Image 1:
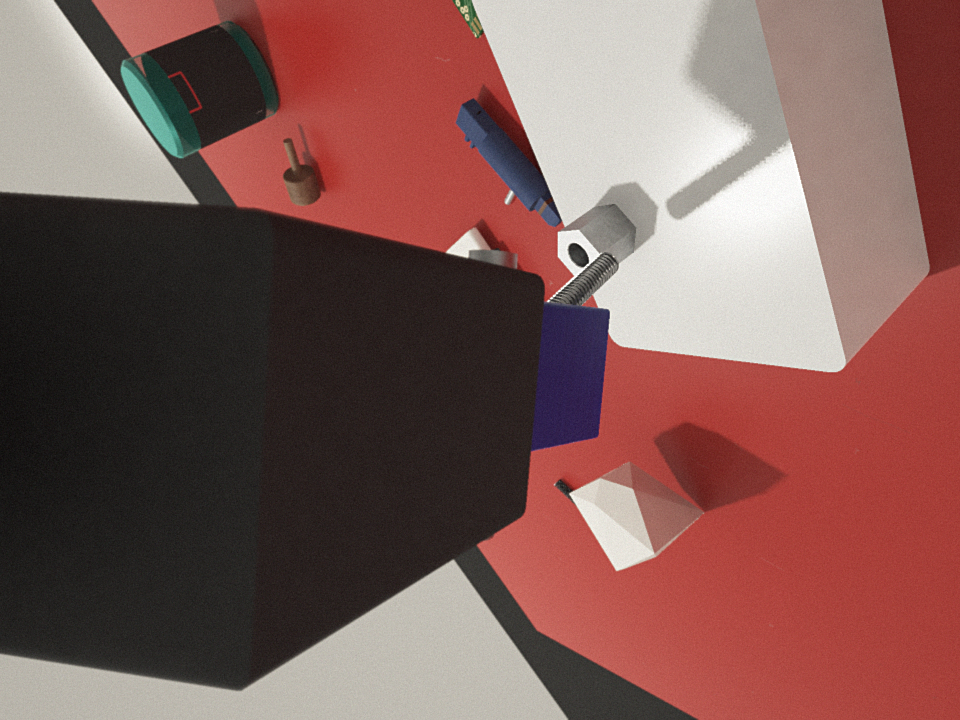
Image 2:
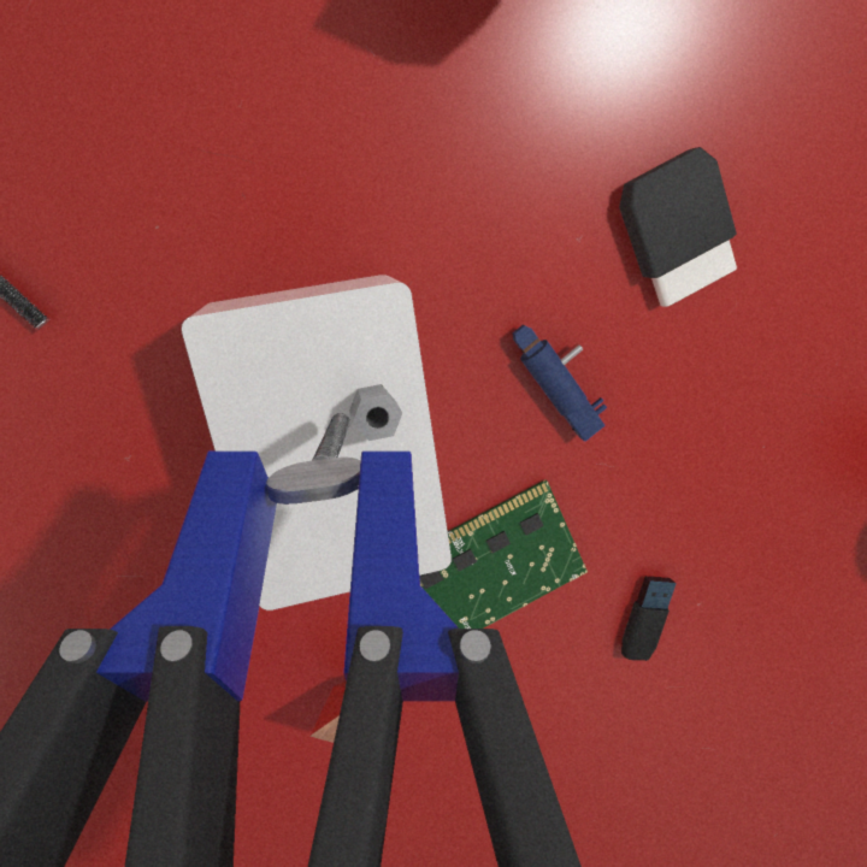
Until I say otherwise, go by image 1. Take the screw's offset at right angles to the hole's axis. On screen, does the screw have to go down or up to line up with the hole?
Up
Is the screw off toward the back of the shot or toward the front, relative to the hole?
Toward the front
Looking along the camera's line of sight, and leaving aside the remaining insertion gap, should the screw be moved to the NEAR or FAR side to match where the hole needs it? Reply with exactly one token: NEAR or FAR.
FAR
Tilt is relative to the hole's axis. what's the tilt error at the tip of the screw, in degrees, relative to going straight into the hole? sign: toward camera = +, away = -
-11.1°
